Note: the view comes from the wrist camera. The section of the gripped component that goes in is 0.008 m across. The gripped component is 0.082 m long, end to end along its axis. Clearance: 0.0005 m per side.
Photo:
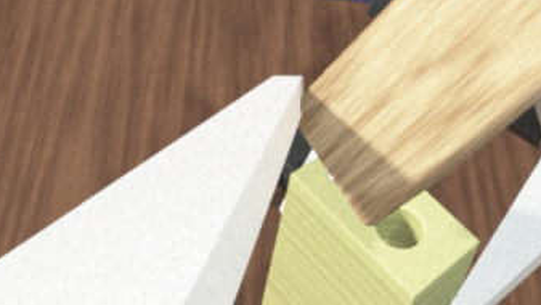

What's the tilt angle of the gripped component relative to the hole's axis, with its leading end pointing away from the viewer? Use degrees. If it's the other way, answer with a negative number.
2.4
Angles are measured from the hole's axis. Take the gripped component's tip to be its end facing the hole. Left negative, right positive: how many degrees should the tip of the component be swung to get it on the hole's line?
21.0°
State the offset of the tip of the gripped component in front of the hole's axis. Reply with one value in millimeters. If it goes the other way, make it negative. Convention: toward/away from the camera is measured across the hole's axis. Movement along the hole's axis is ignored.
4.4
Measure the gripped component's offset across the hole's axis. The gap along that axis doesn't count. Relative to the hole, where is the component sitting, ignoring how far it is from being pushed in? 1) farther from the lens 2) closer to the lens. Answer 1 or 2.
2
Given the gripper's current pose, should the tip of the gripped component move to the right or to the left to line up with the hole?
Right
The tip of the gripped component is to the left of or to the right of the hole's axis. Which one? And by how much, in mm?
13.5 mm left
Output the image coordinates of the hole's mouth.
[401, 226]
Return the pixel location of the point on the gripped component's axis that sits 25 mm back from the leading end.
[417, 100]
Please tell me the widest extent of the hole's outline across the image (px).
47
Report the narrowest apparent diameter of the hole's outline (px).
39
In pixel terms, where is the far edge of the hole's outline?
[406, 207]
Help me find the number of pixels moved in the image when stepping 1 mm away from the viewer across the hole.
4.4
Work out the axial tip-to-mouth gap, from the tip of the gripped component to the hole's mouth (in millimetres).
16.4
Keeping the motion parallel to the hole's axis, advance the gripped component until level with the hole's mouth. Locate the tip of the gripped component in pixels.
[327, 223]
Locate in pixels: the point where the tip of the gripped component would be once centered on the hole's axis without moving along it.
[419, 172]
